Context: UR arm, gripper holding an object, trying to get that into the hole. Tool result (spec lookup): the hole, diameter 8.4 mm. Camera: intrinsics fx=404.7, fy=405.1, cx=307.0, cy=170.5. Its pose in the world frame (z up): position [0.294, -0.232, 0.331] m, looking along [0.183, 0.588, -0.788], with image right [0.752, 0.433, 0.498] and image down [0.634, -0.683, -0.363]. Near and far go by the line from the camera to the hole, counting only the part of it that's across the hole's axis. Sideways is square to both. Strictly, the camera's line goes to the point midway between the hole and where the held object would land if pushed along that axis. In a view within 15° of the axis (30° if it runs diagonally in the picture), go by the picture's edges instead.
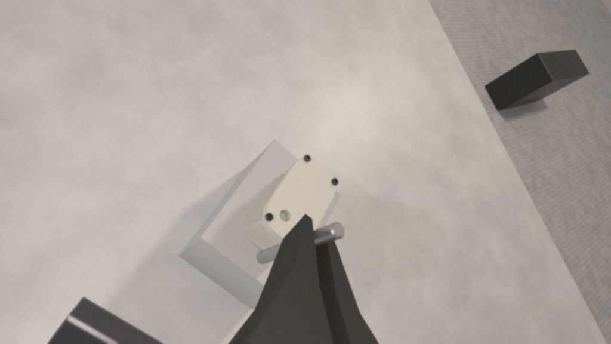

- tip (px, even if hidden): (261, 257)
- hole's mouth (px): (285, 215)
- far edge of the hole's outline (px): (289, 213)
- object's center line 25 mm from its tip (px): (284, 249)
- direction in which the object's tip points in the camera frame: [-0.54, 0.33, 0.78]
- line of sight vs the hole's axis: 32 deg
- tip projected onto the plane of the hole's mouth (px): (243, 266)
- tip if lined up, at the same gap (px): (304, 203)
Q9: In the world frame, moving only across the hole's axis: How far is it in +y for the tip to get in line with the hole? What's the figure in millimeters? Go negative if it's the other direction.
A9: 45
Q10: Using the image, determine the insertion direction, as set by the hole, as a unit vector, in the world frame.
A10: [0.00, 0.00, -1.00]
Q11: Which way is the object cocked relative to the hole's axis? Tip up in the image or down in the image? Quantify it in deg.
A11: up, 3 deg
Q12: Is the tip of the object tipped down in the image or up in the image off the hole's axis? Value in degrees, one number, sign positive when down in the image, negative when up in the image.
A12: -3
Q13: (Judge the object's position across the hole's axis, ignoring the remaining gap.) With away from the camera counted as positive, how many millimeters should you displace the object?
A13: 43 mm
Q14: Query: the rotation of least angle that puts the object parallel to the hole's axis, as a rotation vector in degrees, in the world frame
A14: [0, -3, 0]
